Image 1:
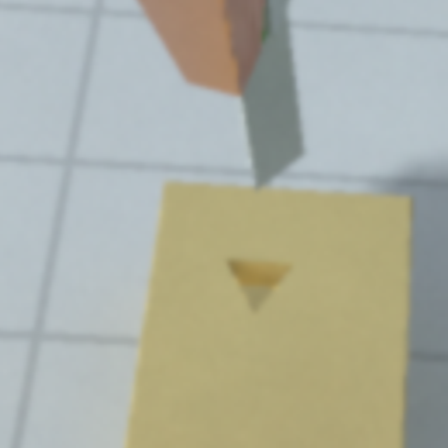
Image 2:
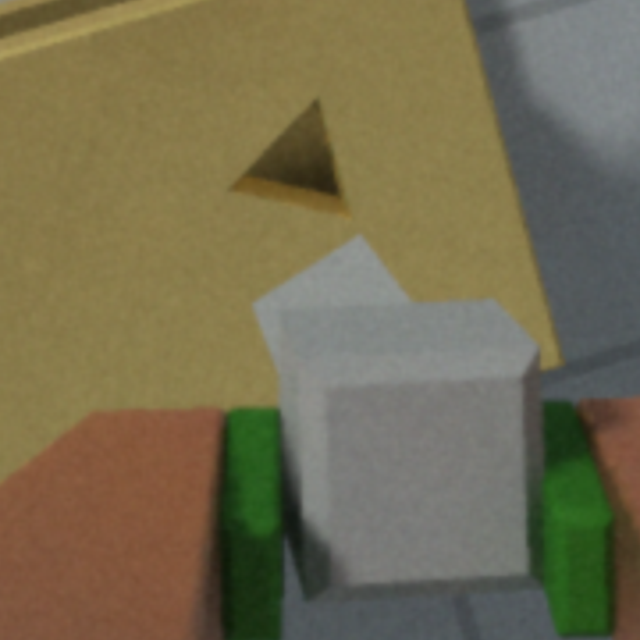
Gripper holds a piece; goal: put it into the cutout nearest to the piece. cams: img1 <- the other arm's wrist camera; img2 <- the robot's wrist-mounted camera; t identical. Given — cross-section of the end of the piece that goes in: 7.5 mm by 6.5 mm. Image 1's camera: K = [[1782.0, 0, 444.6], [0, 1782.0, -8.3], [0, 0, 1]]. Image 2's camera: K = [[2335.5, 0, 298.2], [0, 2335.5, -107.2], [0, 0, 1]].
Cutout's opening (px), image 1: x=258, y=278
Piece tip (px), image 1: x=268, y=162
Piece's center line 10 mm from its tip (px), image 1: x=260, y=108
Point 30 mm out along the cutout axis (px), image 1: x=260, y=138
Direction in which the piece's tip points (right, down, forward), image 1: [0.02, 0.68, 0.73]
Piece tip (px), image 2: x=325, y=300
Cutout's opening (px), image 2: x=299, y=169
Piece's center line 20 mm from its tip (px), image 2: x=365, y=371
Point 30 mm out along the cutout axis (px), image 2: x=351, y=286
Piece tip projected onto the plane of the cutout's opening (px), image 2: x=282, y=190
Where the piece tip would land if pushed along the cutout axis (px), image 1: x=266, y=289

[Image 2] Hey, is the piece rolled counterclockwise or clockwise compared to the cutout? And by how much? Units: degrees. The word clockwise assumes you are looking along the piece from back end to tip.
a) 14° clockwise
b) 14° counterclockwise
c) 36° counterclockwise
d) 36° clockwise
a

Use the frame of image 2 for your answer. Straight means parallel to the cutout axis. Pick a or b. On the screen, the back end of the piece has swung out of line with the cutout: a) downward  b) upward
b

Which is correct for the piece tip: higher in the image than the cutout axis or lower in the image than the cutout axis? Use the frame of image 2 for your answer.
Lower

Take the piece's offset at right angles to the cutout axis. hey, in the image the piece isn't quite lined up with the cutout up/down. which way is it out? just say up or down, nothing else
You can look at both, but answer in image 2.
down

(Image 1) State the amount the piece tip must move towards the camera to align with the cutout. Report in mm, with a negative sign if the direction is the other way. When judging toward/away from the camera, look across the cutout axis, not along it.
-2

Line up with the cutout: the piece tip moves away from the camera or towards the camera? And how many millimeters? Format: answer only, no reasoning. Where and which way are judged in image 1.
2 mm away
